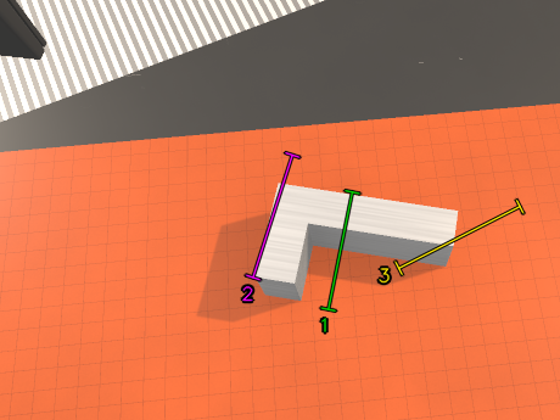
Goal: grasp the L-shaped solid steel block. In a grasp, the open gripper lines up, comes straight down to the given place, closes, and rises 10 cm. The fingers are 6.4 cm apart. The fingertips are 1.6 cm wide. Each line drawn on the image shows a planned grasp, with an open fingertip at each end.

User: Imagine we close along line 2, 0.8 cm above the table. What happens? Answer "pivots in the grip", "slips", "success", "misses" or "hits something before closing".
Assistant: hits something before closing
